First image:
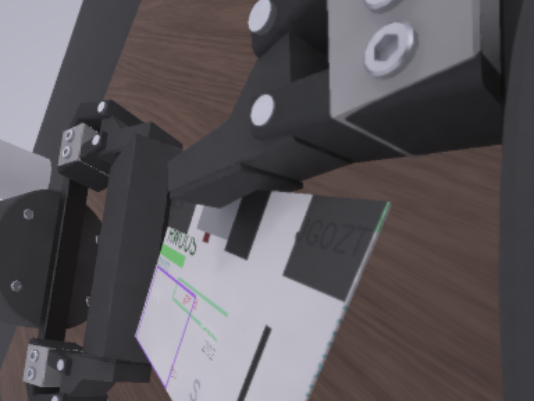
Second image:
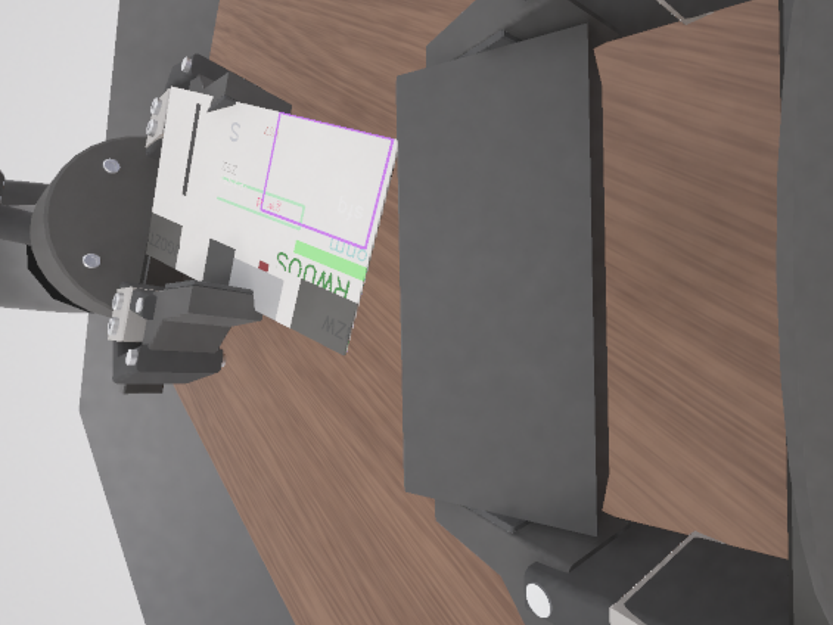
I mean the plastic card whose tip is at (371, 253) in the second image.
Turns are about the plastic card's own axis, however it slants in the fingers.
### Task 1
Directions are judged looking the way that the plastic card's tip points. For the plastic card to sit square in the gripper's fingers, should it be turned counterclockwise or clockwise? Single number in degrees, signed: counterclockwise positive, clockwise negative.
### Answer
14.0
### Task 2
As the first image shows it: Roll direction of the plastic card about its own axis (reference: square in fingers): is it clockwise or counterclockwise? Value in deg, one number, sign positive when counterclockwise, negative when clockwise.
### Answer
-14.0
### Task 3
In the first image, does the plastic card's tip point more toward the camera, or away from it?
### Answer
Away
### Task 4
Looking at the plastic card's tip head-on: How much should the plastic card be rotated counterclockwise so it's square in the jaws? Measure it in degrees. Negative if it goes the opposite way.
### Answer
-14.0
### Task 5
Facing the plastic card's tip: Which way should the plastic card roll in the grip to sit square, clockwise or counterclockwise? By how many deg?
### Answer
Clockwise, 14.0°
